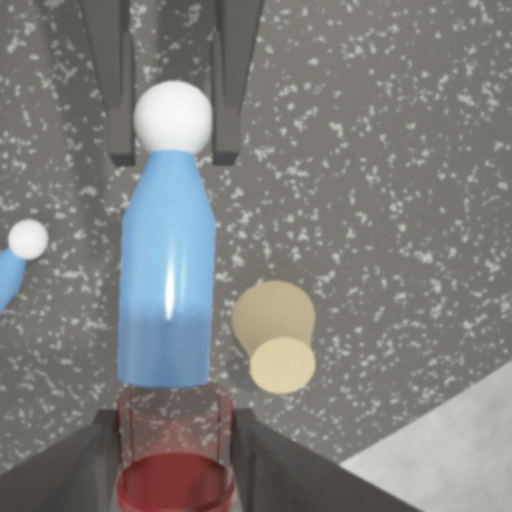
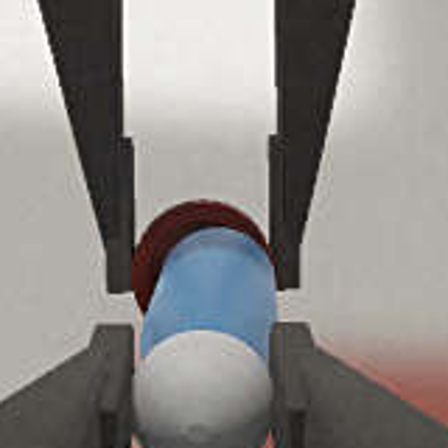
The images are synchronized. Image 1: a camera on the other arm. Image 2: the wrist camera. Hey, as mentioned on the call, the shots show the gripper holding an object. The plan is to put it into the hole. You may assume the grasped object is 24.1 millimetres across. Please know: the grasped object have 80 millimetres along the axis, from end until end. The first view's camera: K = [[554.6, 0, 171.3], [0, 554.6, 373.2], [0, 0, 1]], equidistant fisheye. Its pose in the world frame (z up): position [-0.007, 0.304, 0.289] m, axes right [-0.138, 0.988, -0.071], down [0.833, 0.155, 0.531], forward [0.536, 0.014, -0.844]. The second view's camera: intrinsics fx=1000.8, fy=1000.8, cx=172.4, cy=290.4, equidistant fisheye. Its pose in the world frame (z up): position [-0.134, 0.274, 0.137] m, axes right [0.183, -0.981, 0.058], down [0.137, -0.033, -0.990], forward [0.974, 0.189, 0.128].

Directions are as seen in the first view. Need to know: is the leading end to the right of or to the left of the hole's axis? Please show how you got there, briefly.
Leading end at (162, 380), hole at (174, 397)
Gap along the axis ≈ 4.6 mm
Pushed straight in, it lands at (163, 396)
Its miss has a component of 11.7 px to the left
Scale that way ≈ 3.74 px/mm
Offset = 11.7 / 3.74 = 3.1 mm
So: left
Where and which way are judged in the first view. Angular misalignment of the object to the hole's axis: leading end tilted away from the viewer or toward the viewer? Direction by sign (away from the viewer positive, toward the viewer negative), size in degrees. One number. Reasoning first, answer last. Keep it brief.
If it were straight, the object would be seen about 69° from end-on
It's seen about 80° from end-on
Its tail end leans 80 - 69 = 11° away from the viewer, so its leading end points toward the viewer
So: -11
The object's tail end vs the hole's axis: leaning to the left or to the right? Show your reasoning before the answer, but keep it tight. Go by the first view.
Leading end at (162, 380)
50 mm back along its center line: (170, 190)
If it were straight, that would be at (159, 188)
The difference has a component of 10.8 px to the right
At about 3.97 px/mm, that's 10.8 / 3.97 = 2.7 mm
Its tail end leans asin(2.7 / 50) = 3° that way, so its leading end points to the left
So: right
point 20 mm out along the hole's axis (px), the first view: (174, 325)
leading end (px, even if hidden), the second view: (218, 283)
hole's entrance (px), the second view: (203, 276)
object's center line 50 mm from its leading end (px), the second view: (207, 361)
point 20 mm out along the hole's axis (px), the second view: (203, 282)
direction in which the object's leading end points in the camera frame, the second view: [0.08, -0.26, 0.96]
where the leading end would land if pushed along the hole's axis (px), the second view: (217, 281)
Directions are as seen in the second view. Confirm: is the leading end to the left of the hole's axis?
no
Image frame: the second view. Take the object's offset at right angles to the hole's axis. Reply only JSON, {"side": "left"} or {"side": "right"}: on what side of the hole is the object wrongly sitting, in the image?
{"side": "right"}
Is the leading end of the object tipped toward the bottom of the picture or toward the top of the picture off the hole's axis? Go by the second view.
up
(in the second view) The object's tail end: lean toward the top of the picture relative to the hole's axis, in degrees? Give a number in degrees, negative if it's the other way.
-11
